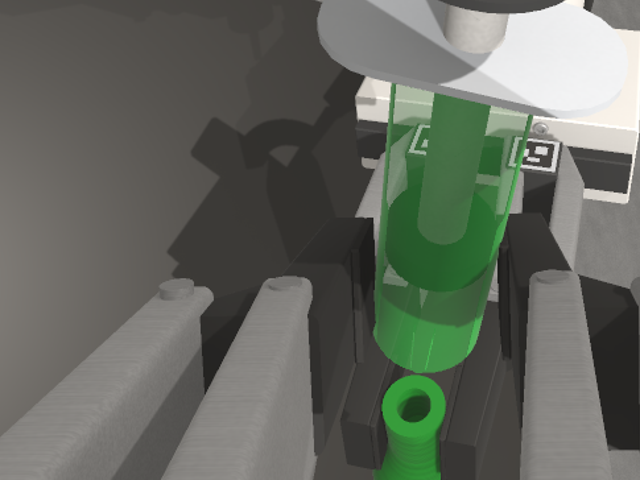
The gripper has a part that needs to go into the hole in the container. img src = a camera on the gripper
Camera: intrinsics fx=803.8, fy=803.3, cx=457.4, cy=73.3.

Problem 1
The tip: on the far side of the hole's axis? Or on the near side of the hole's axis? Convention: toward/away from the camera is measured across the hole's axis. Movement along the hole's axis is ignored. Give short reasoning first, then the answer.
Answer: Tip at (418, 365), hole at (413, 405)
Gap along the axis ≈ 26.5 mm
Pushed straight in, it lands at (426, 420)
Its miss has a component of 17.4 px to the near side
Scale that way ≈ 4.1 px/mm
Offset = 17.4 / 4.1 = 4.2 mm
Answer: near side
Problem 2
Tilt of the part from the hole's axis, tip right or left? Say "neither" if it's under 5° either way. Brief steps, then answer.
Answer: Tip at (418, 365)
50 mm back along its center line: (442, 222)
If it were straight, that would be at (398, 223)
The difference has a component of 43.2 px right
At about 5.79 px/mm, that's 43.2 / 5.79 = 7.5 mm
Its back end leans asin(7.5 / 50) = 9° that way, so its tip points left
Answer: left
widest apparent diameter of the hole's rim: 36 px
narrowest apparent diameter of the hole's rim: 33 px
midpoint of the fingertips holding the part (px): (436, 265)
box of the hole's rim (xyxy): [396, 388, 431, 422]
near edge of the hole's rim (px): (416, 422)
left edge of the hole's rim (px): (396, 408)
